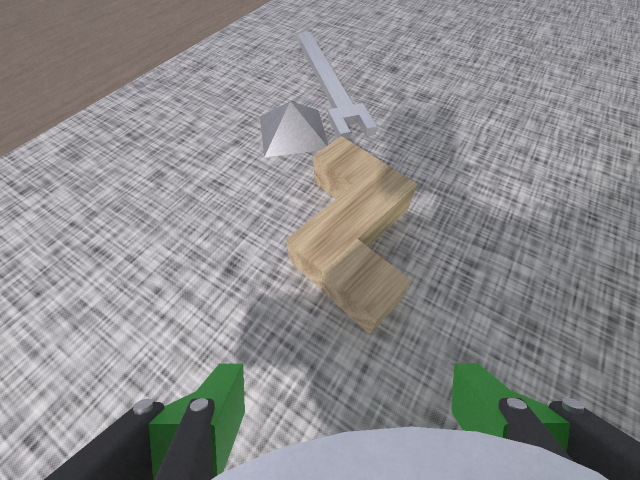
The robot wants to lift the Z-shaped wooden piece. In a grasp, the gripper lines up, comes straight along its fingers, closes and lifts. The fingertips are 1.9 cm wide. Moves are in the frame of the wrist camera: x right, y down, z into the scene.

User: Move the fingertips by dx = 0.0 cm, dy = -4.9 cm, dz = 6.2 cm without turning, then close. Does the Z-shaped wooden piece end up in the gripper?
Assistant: Yes
